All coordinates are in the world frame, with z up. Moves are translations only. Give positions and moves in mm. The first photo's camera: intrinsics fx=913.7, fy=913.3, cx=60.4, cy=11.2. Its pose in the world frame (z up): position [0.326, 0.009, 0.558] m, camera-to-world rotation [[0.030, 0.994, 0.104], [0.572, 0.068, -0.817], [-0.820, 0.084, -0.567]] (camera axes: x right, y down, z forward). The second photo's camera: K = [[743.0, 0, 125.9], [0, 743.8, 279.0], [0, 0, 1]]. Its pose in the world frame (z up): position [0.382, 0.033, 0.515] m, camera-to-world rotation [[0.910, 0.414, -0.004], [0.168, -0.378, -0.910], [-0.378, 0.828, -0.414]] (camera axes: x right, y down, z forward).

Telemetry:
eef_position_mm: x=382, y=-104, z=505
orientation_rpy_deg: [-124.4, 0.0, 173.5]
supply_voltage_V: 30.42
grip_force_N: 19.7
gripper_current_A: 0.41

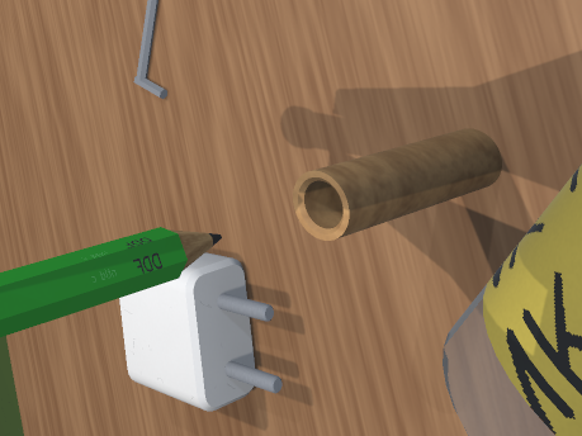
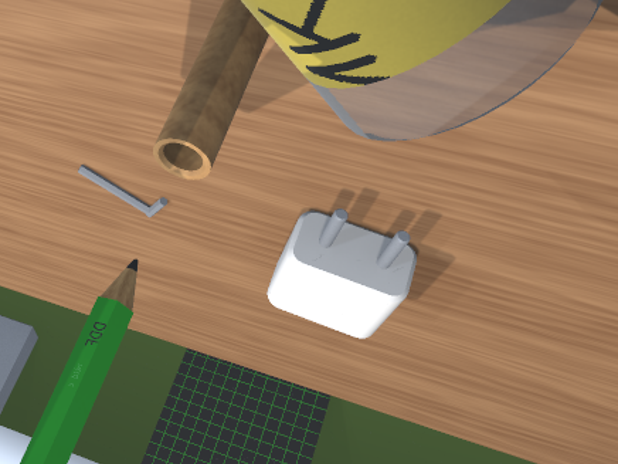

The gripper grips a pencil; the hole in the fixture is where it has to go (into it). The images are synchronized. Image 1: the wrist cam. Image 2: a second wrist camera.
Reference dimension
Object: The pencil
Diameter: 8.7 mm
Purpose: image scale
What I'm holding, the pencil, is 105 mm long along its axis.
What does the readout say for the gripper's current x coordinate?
382

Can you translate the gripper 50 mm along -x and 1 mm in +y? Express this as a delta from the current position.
x=-50, y=1, z=0

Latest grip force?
19.7 N
